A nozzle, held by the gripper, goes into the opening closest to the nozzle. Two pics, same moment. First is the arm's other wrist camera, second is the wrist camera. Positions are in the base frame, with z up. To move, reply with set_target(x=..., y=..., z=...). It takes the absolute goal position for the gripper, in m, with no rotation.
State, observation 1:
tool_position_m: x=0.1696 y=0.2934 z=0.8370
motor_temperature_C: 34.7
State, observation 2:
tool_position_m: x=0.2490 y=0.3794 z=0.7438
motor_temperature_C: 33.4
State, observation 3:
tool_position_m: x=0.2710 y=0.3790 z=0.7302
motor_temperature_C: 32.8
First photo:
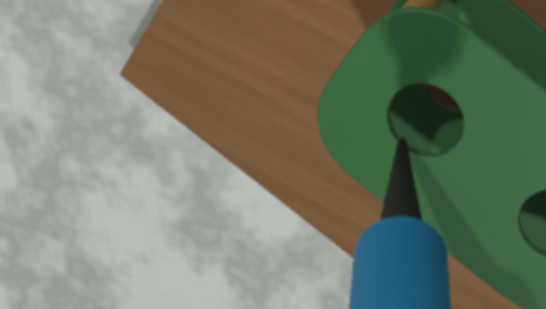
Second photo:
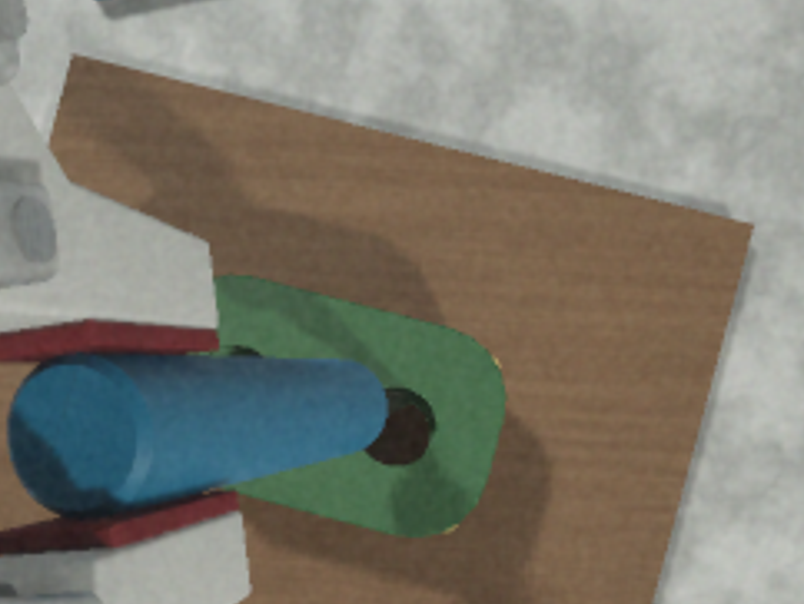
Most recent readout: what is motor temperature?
32.8 C

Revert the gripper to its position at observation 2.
set_target(x=0.2490, y=0.3794, z=0.7438)

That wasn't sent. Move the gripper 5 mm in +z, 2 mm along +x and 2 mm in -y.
set_target(x=0.2730, y=0.3770, z=0.7352)

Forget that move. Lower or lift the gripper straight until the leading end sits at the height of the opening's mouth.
set_target(x=0.2710, y=0.3790, z=0.7275)
